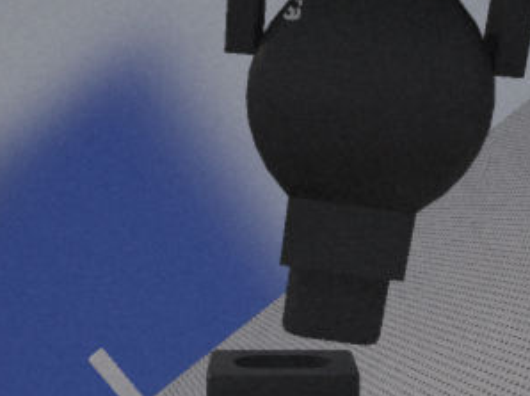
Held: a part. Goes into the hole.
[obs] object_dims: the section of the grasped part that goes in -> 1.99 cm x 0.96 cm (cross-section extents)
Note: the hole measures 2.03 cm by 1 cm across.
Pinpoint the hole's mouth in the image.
(282, 361)
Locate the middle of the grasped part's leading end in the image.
(330, 334)
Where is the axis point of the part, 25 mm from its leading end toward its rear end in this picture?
(349, 210)
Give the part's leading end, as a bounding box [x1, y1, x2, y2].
[284, 325, 376, 345]
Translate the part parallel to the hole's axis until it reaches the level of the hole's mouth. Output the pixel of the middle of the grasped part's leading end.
(329, 363)
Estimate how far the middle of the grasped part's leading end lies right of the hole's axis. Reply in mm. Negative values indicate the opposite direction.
10
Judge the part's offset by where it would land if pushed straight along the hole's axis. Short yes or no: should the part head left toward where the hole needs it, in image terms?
Yes
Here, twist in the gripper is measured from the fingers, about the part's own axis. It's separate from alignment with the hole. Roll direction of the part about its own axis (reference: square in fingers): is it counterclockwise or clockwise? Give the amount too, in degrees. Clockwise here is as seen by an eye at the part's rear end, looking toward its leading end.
0°
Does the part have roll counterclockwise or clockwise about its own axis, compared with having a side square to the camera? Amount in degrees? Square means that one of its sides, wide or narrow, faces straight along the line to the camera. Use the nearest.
2° counterclockwise
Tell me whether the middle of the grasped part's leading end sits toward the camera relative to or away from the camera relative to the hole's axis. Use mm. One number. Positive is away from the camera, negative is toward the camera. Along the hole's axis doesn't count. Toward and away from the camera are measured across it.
-1
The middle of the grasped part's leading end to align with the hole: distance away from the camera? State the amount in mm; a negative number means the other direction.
1
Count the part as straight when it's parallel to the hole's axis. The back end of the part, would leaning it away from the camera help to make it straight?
Yes
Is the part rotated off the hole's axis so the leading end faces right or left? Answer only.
left
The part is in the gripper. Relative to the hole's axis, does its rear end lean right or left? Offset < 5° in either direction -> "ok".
right
